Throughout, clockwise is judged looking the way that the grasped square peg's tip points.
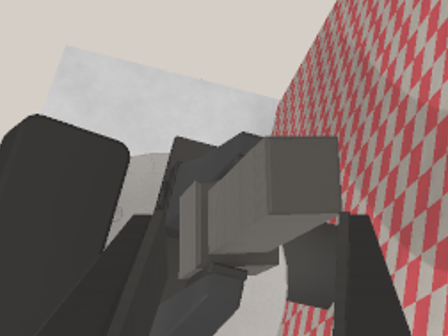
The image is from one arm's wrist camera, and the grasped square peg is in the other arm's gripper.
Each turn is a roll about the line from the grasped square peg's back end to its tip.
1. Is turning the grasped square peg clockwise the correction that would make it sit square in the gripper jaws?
No
